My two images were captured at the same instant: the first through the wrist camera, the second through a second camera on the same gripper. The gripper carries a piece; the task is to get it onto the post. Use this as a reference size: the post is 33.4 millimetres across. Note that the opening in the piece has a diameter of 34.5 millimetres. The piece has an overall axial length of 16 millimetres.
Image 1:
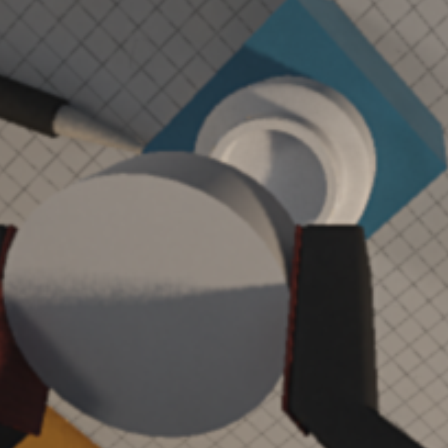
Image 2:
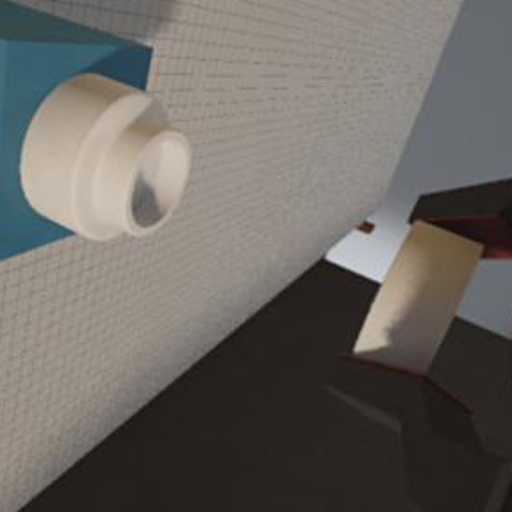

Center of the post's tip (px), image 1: (272, 185)
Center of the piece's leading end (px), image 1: (187, 275)
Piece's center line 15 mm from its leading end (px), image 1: (152, 313)
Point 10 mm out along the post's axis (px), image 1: (263, 194)
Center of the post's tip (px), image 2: (160, 184)
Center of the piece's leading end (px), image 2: (385, 291)
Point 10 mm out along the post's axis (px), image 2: (188, 197)
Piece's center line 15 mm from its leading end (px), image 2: (445, 317)
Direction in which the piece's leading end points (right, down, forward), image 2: [-0.84, -0.40, 0.37]
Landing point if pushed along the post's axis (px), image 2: (159, 191)
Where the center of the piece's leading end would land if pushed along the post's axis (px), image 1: (277, 177)
